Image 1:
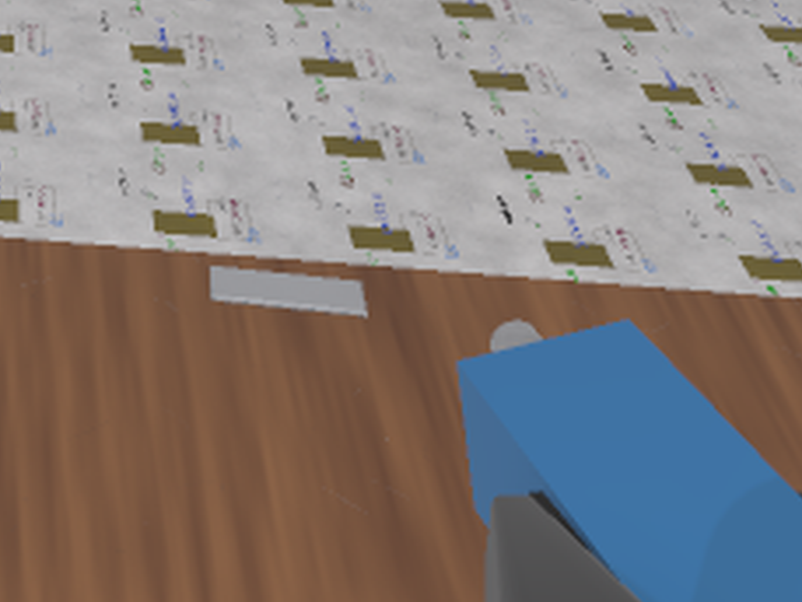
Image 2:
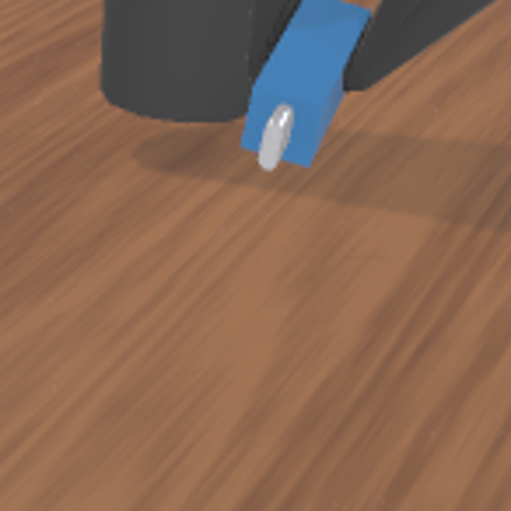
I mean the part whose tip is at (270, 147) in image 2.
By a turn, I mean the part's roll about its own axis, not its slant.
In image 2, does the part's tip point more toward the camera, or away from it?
Toward
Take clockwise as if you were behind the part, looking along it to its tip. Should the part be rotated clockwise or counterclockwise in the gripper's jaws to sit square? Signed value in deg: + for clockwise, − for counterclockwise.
13
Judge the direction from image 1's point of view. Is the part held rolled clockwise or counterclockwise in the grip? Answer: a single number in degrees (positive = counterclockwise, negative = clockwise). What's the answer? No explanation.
13
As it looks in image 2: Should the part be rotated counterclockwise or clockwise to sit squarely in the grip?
Counterclockwise
